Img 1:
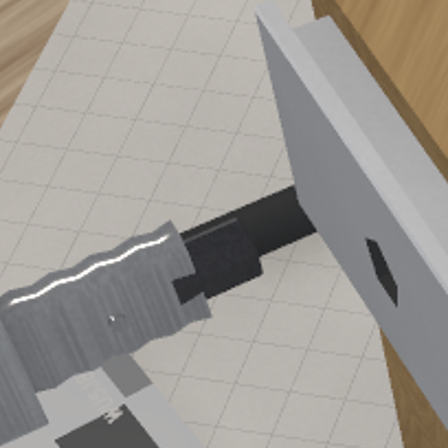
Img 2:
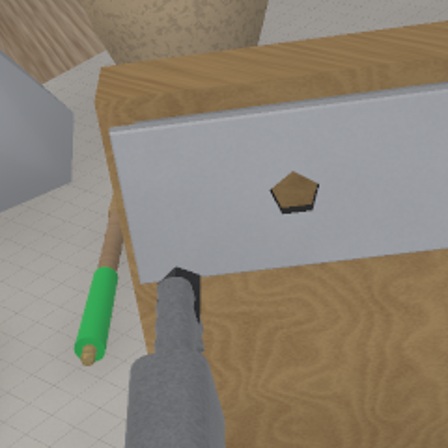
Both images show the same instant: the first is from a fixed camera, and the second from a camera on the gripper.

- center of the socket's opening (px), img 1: (382, 270)
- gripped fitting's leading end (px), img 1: (249, 243)
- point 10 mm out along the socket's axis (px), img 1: (300, 303)
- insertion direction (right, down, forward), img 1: [0.87, -0.41, 0.29]
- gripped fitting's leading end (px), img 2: (180, 283)
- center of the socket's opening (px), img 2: (295, 194)
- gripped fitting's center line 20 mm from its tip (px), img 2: (179, 356)
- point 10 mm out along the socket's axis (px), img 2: (298, 223)
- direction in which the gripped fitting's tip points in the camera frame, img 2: [0.00, -0.63, 0.78]
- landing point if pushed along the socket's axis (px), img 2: (182, 256)
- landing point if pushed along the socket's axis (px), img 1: (319, 215)
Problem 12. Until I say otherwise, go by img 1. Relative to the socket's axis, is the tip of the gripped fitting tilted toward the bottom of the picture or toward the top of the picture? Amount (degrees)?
2° up
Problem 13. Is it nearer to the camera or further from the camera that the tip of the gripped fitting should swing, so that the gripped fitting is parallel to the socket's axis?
further
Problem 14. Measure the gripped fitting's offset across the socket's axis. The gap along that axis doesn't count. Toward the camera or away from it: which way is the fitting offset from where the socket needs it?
Away
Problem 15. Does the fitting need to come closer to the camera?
Yes.
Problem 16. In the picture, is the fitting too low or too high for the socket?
It's too high in the picture.
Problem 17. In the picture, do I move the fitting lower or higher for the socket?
Move it lower in the picture.
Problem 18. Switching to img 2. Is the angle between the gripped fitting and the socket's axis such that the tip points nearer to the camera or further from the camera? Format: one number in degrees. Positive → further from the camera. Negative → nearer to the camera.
-3
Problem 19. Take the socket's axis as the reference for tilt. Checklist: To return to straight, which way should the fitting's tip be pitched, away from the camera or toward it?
The tip should be pitched 3° away from the camera.
